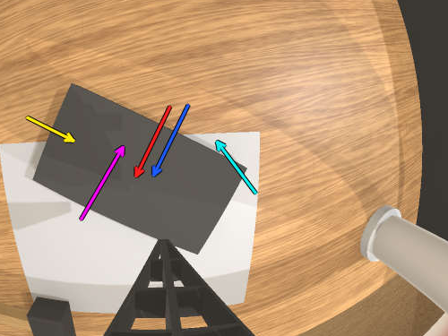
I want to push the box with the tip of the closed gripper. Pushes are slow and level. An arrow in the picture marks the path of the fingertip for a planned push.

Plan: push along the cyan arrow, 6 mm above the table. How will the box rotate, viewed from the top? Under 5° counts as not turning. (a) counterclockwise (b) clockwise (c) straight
a
